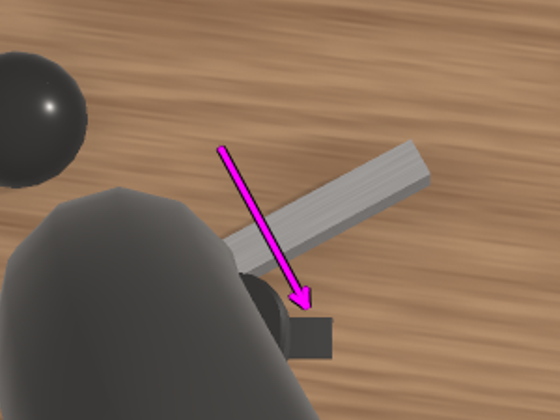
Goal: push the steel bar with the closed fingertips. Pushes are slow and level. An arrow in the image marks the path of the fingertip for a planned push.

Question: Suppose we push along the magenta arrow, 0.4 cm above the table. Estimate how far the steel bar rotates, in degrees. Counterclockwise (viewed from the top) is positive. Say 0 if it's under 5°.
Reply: 47
